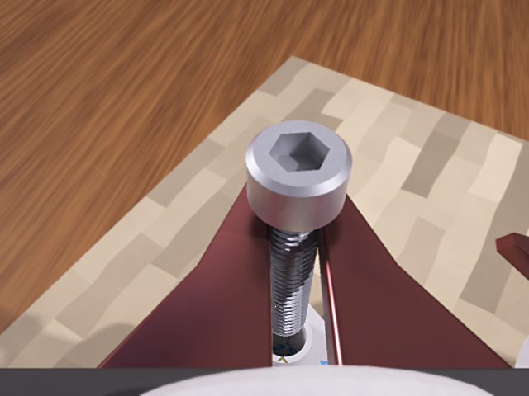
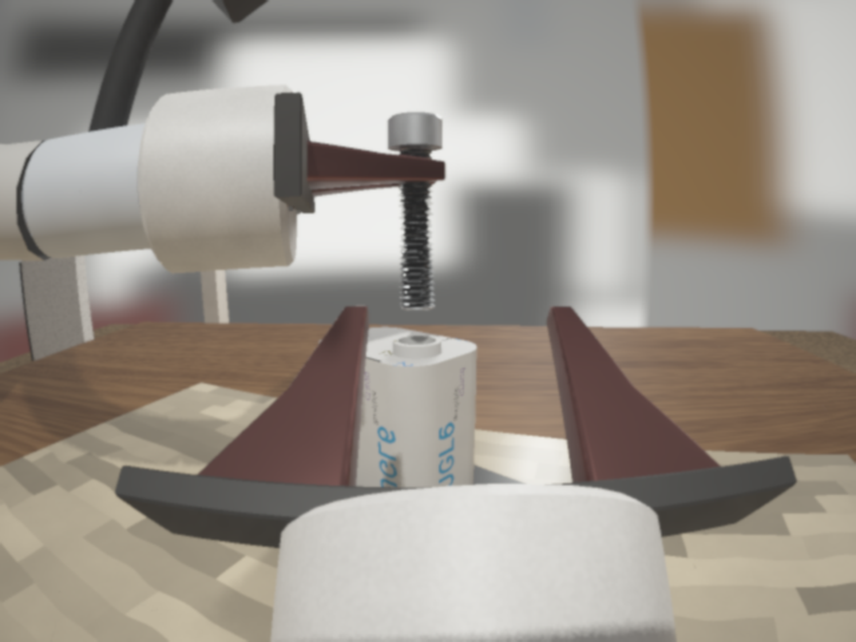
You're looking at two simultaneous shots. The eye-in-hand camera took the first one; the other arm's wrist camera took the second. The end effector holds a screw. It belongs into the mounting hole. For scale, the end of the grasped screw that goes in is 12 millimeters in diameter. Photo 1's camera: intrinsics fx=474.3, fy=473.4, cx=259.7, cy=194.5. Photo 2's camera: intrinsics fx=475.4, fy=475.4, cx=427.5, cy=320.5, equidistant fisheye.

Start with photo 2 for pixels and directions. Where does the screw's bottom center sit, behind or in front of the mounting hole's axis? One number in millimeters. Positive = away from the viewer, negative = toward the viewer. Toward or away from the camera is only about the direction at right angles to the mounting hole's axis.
0.3
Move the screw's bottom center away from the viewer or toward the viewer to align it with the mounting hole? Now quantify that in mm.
Toward, 0.3 mm
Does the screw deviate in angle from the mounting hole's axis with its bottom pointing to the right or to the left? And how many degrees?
0°
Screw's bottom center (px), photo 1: [284, 316]
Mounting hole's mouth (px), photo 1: [283, 334]
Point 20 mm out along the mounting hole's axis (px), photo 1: [286, 303]
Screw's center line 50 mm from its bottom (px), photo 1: [294, 204]
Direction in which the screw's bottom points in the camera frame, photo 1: [0.00, 0.64, 0.77]
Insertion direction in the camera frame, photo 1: [0.00, 0.64, 0.77]
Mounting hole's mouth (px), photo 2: [416, 340]
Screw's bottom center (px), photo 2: [417, 307]
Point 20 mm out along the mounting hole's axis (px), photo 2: [416, 282]
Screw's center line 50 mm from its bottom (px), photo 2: [415, 159]
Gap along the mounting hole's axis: 11.3 mm
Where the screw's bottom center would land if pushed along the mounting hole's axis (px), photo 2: [417, 340]
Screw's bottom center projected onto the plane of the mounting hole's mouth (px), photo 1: [283, 333]
